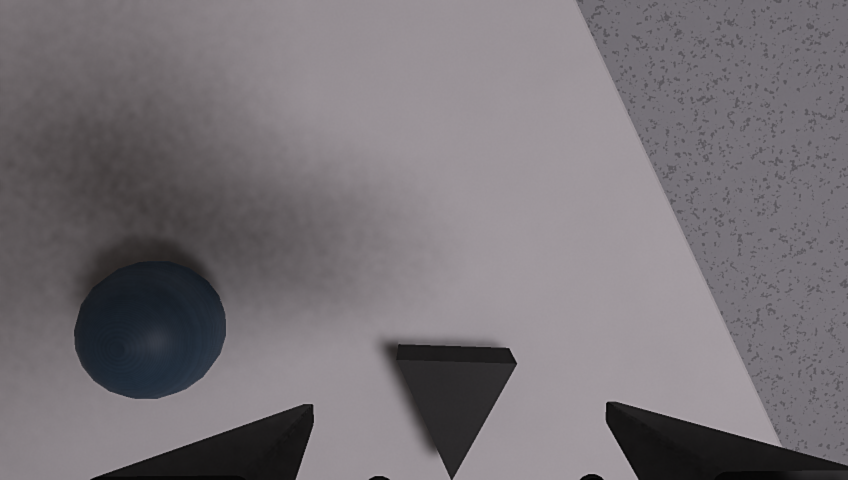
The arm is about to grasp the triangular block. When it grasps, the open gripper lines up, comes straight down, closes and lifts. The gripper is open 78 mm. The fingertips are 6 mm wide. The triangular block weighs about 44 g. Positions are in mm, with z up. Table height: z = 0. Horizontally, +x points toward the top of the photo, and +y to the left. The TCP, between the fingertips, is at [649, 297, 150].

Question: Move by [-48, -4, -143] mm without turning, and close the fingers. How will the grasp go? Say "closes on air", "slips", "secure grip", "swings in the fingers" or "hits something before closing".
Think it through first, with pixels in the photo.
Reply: Open fingertips: [374, 386] and [520, 385]
Their height above the table: 7 mm
Way in: clear.
The fingers overlap it by 19 mm from their tips.
Width at the pads: 46 mm
Once gripped, the pads press on it about 25° from head-on.
Weight: about 44 g
Center of mass: [453, 392], 1 mm horizontally from the middle of where it's gripped
The pads can hold that.
Answer: secure grip

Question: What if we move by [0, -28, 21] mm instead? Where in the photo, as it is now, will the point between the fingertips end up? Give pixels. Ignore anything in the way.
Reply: [588, 450]

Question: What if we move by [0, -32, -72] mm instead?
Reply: [527, 336]

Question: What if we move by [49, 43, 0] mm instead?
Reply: [292, 230]

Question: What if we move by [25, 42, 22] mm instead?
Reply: [280, 347]

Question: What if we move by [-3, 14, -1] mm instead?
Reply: [408, 422]

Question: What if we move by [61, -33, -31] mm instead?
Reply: [561, 182]

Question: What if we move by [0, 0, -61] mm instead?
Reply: [448, 344]
